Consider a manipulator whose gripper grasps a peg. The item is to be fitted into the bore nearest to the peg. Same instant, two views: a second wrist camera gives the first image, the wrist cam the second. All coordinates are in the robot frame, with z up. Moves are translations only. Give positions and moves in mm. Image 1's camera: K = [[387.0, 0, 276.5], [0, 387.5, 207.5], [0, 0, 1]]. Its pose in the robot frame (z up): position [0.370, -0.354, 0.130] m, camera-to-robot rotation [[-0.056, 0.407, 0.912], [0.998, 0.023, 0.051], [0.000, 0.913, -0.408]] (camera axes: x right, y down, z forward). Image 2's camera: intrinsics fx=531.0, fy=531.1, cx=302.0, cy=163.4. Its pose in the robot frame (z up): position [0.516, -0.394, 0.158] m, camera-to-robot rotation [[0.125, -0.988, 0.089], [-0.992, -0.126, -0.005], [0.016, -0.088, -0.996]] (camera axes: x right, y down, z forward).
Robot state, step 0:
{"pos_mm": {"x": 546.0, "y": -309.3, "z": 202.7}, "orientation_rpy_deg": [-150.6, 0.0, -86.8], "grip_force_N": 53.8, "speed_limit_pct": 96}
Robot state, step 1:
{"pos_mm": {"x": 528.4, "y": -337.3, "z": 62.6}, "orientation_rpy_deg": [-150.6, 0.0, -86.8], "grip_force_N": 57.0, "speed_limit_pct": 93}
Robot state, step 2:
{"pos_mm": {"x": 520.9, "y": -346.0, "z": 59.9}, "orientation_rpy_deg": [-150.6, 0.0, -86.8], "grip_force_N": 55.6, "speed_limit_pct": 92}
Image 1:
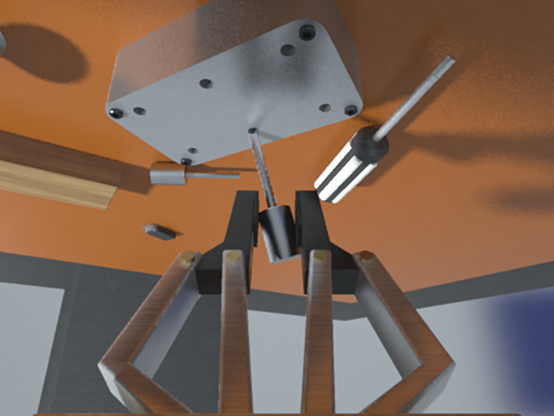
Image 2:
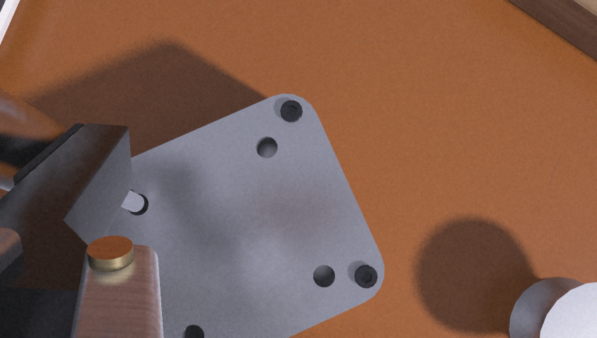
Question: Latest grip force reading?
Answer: 55.6 N
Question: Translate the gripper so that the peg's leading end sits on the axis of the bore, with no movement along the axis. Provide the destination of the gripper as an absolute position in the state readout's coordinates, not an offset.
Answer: {"x": 520.7, "y": -345.6, "z": 59.9}
